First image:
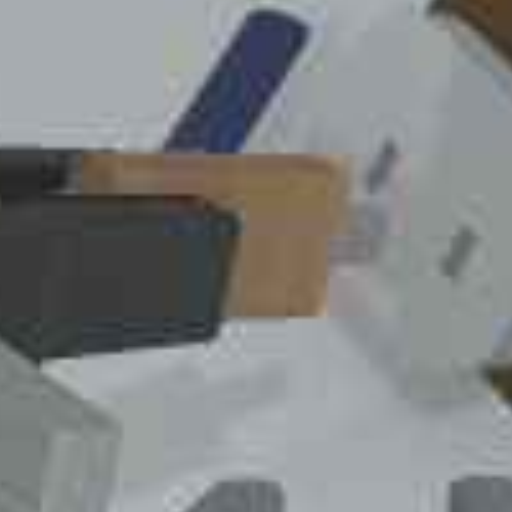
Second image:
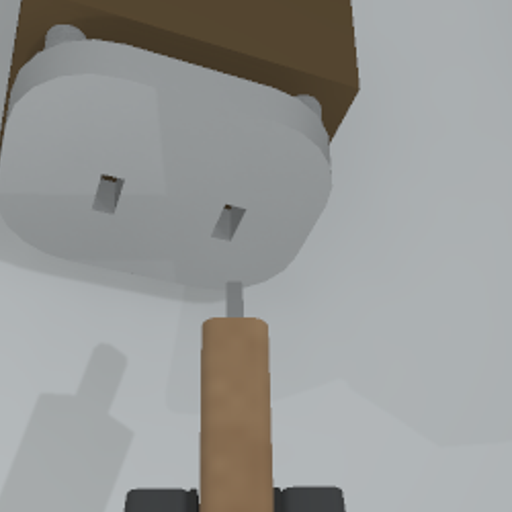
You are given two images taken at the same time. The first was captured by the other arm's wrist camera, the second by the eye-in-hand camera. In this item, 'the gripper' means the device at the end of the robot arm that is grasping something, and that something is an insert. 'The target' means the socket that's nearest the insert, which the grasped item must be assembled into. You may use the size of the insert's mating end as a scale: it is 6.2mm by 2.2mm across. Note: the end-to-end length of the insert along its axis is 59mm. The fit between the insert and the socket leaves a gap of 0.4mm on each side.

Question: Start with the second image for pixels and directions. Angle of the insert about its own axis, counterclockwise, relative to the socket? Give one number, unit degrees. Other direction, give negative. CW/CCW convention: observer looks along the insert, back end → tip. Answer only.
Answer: 17.6
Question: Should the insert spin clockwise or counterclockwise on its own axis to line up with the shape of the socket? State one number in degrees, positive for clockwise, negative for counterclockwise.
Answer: 17.6
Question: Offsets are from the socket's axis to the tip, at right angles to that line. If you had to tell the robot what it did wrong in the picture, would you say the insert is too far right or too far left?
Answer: I'd say it's too far right.
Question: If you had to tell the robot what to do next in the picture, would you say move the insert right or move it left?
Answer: I'd say move it left.
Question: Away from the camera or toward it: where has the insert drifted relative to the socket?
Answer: Toward it
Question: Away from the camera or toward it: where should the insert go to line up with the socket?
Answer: Away from it
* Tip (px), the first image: [379, 235]
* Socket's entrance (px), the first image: [458, 252]
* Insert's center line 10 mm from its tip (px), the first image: [314, 236]
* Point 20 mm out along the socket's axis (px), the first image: [334, 254]
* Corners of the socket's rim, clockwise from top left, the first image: [464, 220], [478, 236], [452, 283], [438, 267]
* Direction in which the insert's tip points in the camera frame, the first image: [0.72, 0.05, 0.69]
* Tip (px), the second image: [234, 294]
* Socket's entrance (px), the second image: [228, 223]
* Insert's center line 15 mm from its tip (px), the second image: [234, 391]
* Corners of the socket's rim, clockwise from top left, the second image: [225, 204], [246, 209], [230, 241], [210, 236]
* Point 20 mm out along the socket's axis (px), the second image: [228, 340]
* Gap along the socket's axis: 14.4 mm
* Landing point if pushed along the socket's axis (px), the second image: [233, 210]
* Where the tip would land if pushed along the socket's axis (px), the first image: [467, 234]
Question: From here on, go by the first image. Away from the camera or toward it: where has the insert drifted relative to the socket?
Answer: Toward it
